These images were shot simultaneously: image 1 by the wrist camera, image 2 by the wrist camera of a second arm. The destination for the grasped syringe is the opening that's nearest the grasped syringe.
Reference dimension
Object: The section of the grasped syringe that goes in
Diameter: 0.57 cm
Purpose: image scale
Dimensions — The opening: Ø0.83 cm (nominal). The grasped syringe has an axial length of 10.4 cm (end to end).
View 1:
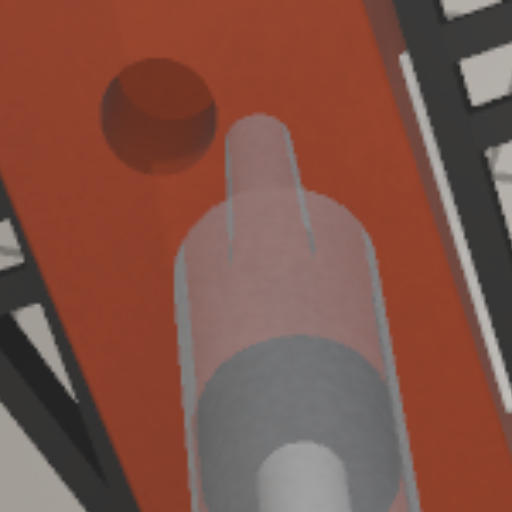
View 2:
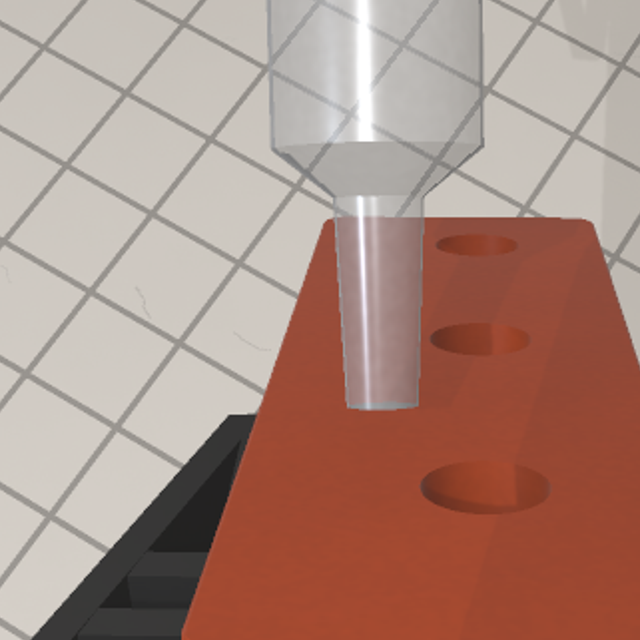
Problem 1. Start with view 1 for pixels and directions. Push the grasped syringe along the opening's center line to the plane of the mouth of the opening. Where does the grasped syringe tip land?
(260,125)
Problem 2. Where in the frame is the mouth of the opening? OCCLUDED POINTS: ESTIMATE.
(158,117)
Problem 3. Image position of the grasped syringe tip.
(258,144)
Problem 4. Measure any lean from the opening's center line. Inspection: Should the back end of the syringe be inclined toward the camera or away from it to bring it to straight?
The back end should be inclined 12° toward the camera.
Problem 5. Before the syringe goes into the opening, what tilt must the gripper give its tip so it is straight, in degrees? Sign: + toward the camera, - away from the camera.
-12°
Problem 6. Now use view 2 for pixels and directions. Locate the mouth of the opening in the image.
(485,486)
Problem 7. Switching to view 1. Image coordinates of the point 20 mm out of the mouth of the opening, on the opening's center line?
(136,211)
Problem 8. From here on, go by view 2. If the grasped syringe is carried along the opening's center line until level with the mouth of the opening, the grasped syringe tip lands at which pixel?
(383,467)
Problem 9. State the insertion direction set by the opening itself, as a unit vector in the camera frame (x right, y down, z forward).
[0.00, 0.92, 0.39]
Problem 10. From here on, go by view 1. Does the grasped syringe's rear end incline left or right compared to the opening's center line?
right
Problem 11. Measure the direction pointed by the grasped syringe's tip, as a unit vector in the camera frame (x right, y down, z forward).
[-0.06, -0.74, 0.67]
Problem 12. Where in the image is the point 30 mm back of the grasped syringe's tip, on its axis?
(291,405)
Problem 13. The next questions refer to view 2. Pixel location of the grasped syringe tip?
(382,405)
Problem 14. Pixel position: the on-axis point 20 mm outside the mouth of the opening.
(491,171)
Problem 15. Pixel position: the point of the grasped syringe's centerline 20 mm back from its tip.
(376,85)
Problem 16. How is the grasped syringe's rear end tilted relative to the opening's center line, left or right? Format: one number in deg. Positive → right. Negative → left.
-1
